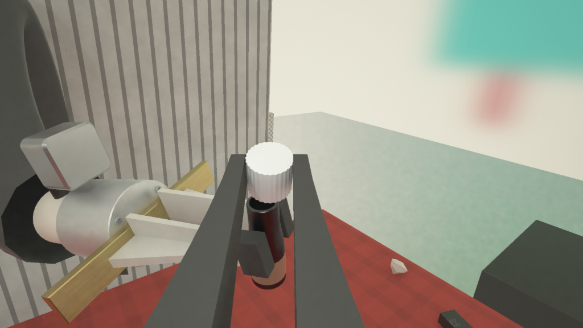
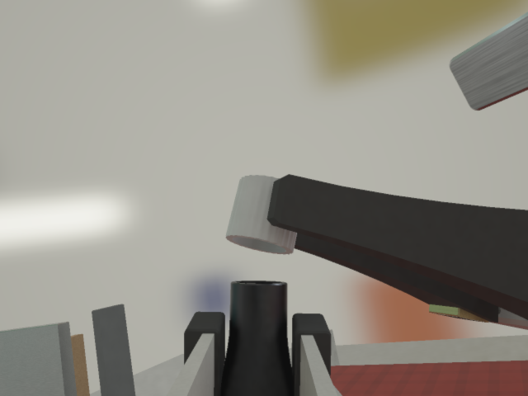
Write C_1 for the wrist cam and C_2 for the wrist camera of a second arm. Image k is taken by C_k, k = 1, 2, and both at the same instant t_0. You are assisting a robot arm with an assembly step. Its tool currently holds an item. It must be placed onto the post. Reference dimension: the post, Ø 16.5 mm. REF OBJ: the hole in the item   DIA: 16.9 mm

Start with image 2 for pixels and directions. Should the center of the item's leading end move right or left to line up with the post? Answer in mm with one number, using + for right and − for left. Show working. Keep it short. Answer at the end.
Leading end at (259, 245), post at (259, 282)
Gap along the axis ≈ 10.7 mm
Pushed straight on, it lands at (258, 281)
Its miss has a component of 0.6 px left
Scale that way ≈ 3.39 px/mm
Offset = 0.6 / 3.39 = 0.2 mm
So: 0.2
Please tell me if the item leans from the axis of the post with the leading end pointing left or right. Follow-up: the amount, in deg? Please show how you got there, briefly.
Leading end at (259, 245)
10 mm back along its center line: (266, 214)
If it were straight, that would be at (259, 212)
The difference has a component of 6.5 px right
At about 3.22 px/mm, that's 6.5 / 3.22 = 2.0 mm
Its rear end leans asin(2.0 / 10) = 12° that way, so its leading end points left
So: Left, 12°
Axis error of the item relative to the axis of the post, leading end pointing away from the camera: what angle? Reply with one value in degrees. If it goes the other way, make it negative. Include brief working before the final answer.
If it were straight, the item would be seen about 92° from end-on
It's seen about 100° from end-on
Its rear end leans 100 - 92 = 8° farther from the camera, so its leading end points closer to the camera
So: -8
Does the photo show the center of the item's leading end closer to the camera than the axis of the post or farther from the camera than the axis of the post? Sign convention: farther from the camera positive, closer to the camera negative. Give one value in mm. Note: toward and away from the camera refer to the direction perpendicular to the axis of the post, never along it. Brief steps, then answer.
Image 2: leading end at (259, 245), post at (259, 282)
Image 1: leading end at (269, 185), post at (262, 201)
Let g be the gap along the axis, d the offset away from image 2's camera, and s the offset to the right in image 2
s ≈ -0.2 mm
In image 2 it looks 11.0 mm out along the axis: 1.0 g + 0.06 d = 11.0
In image 1 it looks 4.2 mm across the axis (right is positive): 0.89 d - 0.45 s = 4.2
Solving: g = 10.7 mm, d = 4.6 mm
So: 4.6
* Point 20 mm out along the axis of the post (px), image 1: (259, 167)
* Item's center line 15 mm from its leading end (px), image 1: (269, 163)
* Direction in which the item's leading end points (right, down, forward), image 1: [-0.04, 0.71, 0.70]
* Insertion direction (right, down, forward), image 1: [0.03, 0.86, 0.52]
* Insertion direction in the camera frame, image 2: [-0.01, 0.99, -0.15]
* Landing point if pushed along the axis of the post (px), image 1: (271, 203)
